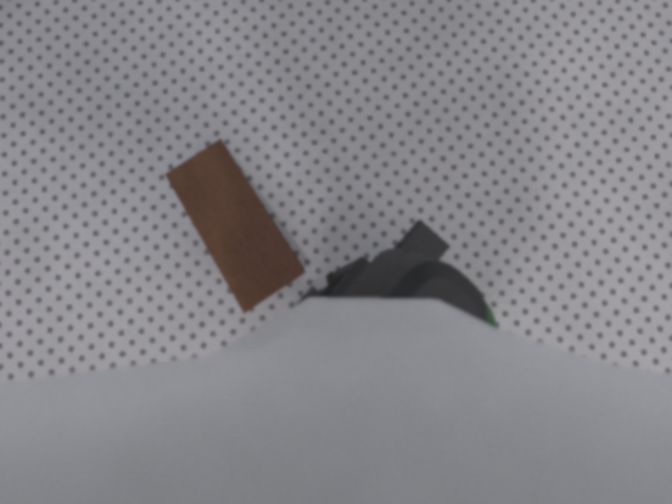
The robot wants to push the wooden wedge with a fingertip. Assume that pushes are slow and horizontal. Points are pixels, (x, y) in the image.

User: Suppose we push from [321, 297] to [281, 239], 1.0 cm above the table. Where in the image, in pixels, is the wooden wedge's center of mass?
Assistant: [243, 238]

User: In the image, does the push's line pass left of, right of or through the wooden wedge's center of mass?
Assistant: Right of it

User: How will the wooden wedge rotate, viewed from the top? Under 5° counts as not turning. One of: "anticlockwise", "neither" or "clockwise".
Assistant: anticlockwise
